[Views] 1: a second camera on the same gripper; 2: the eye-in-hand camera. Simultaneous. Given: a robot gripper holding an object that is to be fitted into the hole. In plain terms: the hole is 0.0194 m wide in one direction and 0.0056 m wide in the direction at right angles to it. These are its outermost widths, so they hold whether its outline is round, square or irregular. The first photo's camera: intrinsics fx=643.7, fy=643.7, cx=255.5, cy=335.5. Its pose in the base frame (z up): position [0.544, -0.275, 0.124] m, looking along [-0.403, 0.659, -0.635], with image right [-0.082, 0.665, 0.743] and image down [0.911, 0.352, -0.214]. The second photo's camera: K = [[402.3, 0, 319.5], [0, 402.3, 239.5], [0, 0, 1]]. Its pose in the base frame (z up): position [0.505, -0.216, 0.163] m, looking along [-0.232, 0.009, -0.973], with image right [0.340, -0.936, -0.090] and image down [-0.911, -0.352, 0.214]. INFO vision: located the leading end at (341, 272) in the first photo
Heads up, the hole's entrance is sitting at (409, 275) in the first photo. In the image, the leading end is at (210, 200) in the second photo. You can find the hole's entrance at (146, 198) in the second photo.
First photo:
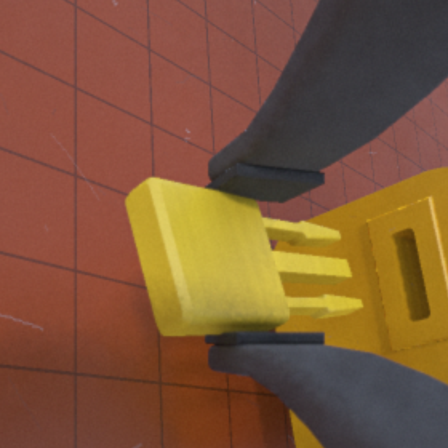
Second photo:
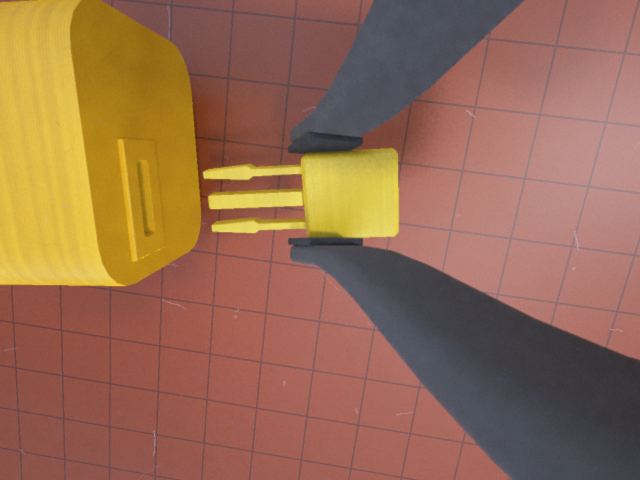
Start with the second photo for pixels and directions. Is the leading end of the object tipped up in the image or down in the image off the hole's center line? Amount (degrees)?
Down, 2°

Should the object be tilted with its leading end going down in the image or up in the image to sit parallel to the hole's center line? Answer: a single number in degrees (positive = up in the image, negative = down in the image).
2

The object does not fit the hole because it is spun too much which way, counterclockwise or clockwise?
counterclockwise

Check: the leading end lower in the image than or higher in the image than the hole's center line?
Lower

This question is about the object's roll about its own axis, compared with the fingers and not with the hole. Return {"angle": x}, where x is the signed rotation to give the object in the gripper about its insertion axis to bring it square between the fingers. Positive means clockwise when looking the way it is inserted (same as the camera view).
{"angle": 19}
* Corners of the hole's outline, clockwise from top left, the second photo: (136, 160), (147, 159), (155, 233), (144, 237)
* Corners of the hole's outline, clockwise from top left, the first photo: (389, 234), (412, 226), (431, 317), (406, 323)
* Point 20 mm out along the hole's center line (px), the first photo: (359, 267)
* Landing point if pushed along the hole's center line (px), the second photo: (160, 201)
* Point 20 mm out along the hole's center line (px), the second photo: (222, 198)

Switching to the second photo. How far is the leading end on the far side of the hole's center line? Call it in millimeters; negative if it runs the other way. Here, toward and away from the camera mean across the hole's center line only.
8

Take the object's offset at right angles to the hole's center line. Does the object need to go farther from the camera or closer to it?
Closer to the camera, by 8 mm.
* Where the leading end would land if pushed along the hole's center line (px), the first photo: (377, 277)
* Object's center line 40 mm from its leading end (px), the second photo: (359, 194)
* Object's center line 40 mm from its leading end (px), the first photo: (202, 260)
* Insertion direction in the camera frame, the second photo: [-1.00, 0.00, 0.09]
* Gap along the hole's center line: 14 mm

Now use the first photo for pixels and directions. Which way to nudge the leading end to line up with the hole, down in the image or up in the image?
Up
